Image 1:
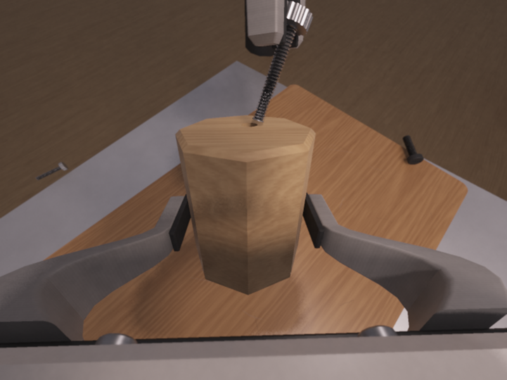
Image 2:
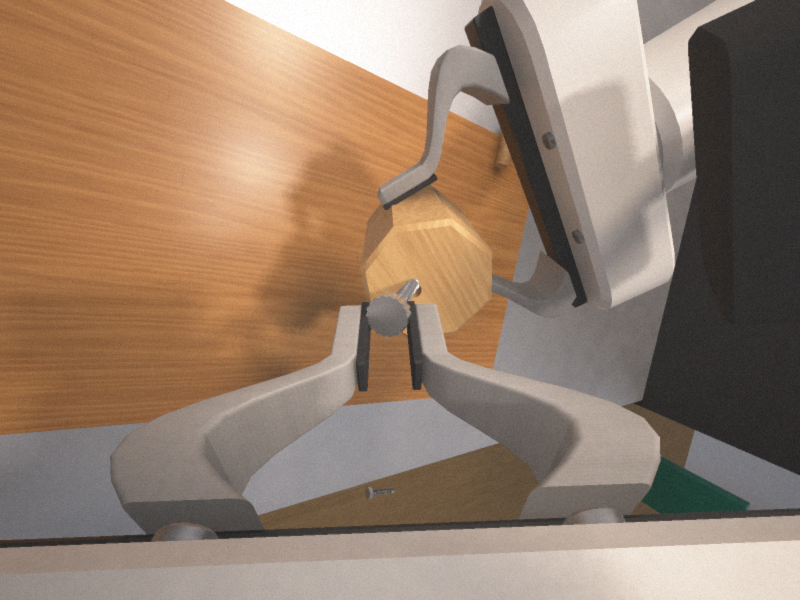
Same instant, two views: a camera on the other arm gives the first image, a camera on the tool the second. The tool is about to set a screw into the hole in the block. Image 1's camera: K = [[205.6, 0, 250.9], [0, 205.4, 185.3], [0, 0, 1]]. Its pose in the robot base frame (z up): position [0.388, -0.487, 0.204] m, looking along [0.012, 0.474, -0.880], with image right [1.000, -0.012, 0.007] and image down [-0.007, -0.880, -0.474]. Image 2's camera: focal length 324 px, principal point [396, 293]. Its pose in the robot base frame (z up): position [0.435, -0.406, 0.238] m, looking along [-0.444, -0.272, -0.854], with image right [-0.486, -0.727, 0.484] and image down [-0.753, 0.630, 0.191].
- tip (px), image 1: [257, 120]
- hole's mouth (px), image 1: [249, 124]
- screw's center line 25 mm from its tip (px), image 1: [289, 30]
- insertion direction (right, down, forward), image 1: [0.00, 0.86, 0.50]
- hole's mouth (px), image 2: [413, 290]
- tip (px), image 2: [413, 284]
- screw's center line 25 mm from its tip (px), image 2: [391, 310]
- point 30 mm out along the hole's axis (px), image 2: [423, 353]
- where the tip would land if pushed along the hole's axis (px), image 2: [413, 282]
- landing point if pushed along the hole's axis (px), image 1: [257, 125]

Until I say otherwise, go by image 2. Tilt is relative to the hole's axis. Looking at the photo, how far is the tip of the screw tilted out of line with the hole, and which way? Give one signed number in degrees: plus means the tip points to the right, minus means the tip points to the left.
14°

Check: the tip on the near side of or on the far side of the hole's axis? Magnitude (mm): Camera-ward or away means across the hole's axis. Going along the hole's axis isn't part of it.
near side, 2.9 mm

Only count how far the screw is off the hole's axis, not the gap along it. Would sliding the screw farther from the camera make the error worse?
No

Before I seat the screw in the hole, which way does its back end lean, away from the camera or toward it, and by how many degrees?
Toward the camera, by 16 degrees.

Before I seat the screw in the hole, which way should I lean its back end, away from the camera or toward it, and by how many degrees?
Away from the camera, by 16 degrees.

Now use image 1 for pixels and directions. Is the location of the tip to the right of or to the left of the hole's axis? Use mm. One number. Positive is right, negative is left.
2.6

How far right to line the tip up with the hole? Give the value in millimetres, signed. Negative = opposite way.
-2.6

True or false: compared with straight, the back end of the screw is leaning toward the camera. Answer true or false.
false

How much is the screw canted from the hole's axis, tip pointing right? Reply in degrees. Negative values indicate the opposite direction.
-19
